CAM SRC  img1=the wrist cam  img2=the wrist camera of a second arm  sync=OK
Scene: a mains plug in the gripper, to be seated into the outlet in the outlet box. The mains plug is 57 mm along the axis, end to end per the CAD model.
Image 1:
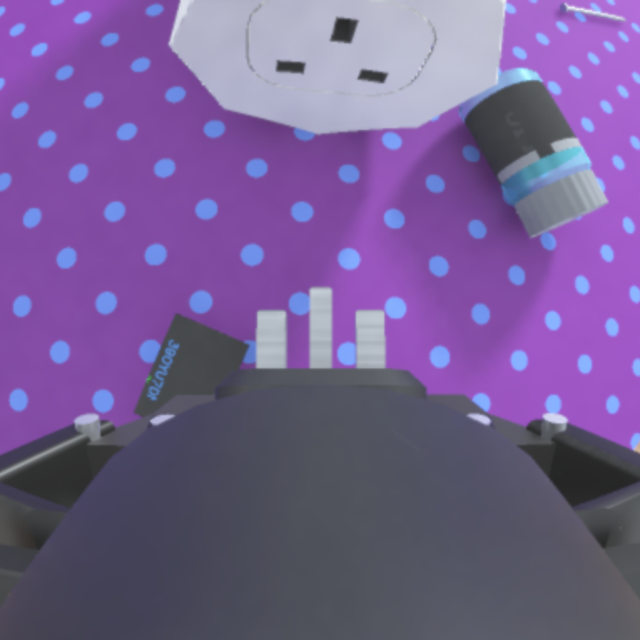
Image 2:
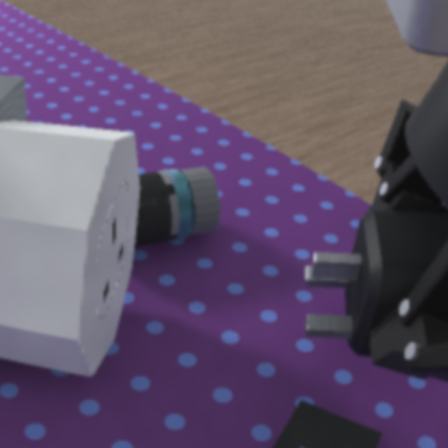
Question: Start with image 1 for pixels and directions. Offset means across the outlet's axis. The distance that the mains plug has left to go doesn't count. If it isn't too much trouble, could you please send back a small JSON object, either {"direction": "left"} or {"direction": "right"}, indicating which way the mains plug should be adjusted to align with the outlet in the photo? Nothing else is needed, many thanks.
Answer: {"direction": "right"}
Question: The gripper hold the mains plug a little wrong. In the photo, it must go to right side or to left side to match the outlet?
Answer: Right side
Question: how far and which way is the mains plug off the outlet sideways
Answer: 2.4 mm left
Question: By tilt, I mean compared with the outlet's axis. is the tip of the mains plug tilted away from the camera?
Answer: yes
